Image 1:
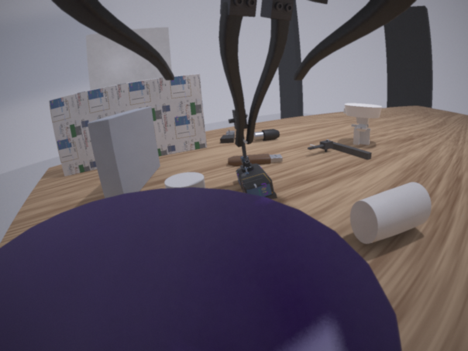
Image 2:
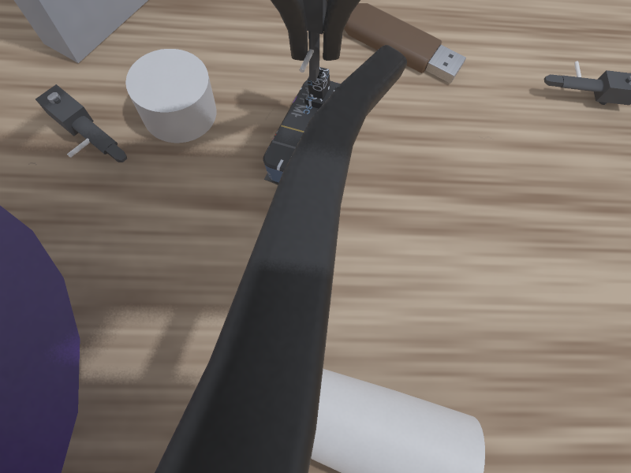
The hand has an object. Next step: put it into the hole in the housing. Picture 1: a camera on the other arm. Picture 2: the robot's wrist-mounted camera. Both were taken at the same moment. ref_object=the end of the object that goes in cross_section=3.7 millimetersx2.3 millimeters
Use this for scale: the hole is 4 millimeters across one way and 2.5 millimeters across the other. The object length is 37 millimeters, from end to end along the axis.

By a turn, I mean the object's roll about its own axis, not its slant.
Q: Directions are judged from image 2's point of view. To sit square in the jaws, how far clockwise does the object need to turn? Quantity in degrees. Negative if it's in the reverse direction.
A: -20

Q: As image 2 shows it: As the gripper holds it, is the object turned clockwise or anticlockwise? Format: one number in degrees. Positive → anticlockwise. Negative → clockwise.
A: -20
